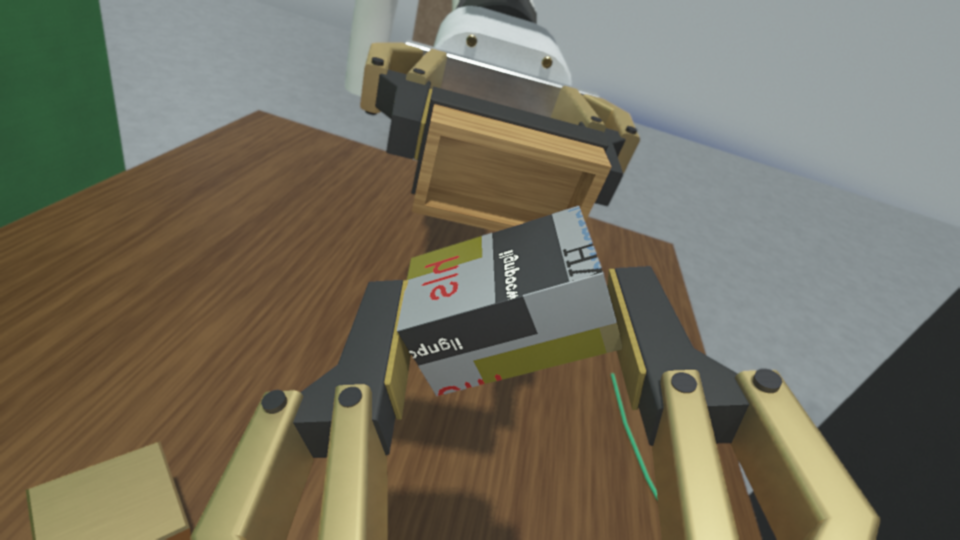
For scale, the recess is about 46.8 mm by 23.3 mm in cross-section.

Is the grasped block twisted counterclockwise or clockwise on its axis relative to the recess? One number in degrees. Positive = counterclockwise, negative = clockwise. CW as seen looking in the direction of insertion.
+34.8
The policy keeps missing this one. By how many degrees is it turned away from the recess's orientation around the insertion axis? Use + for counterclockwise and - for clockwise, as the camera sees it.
34.8°
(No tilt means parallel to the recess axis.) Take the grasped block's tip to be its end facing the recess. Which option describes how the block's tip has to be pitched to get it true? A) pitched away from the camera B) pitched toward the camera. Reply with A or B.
B
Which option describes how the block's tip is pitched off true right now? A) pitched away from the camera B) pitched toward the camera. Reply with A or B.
A
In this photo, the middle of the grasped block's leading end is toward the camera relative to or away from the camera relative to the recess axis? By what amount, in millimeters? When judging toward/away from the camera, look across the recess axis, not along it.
away, 9 mm
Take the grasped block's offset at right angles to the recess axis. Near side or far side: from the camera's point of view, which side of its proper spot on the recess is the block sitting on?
Far side
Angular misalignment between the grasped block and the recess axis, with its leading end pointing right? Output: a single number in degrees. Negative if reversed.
-0.6
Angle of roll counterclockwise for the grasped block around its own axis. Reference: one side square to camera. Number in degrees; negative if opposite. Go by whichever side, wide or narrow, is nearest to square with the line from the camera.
+14.3
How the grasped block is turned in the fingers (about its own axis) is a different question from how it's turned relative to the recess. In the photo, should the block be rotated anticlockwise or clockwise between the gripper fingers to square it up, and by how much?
It should be rotated 15.4° clockwise between the fingers.
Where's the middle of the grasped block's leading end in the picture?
[505, 266]
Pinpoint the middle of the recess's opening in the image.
[508, 190]
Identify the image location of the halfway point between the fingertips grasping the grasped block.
[508, 293]
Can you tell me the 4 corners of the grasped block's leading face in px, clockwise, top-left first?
[411, 257], [578, 205], [597, 274], [443, 318]
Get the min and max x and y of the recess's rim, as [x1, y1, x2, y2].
[424, 135, 595, 237]
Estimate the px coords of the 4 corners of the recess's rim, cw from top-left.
[440, 135], [595, 174], [567, 237], [424, 205]
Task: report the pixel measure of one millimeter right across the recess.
3.3
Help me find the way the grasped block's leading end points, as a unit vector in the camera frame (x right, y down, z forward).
[0.00, -0.57, 0.82]
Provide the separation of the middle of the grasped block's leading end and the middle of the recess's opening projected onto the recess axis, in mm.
25 mm
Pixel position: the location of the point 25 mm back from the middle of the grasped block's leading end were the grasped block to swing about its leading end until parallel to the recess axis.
[509, 331]
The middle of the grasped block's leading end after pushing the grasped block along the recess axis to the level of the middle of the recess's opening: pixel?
[502, 216]
